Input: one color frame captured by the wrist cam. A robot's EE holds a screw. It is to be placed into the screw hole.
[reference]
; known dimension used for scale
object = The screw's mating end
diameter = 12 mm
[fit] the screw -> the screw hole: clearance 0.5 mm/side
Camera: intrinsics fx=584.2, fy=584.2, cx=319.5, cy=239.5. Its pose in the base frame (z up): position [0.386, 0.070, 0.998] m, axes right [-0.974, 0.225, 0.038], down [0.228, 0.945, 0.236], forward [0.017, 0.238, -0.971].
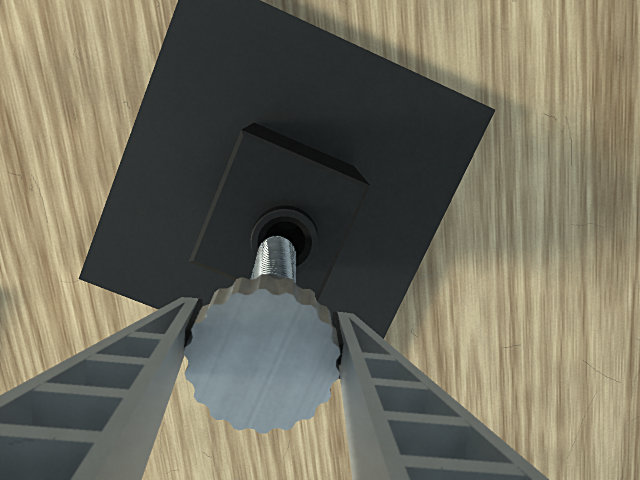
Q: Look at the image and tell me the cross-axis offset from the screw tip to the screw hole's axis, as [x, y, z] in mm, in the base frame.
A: [-3.2, -2.7, 0.0]
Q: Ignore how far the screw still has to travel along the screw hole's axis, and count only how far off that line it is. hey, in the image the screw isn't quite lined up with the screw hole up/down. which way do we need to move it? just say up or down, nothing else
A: up
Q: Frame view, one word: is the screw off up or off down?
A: down
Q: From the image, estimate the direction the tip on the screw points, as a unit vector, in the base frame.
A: [0.00, 0.00, -1.00]
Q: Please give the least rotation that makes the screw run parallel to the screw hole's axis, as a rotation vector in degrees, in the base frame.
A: [0, 0, 0]
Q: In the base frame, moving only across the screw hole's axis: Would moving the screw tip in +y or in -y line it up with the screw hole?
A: -y
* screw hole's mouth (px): (284, 243)
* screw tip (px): (276, 253)
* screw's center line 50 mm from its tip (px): (269, 309)
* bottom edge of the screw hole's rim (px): (285, 263)
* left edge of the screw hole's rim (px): (263, 243)
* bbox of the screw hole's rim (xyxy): [263, 222, 305, 263]
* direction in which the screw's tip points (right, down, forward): [-0.04, -0.24, 0.97]
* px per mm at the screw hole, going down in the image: 3.1
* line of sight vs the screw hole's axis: 14°
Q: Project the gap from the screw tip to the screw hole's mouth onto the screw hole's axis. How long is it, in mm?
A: Can't tell exactly from nearly end-on: about 0 to 9 mm. A look from the side would settle it.
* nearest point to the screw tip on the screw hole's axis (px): (284, 243)
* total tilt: 0°
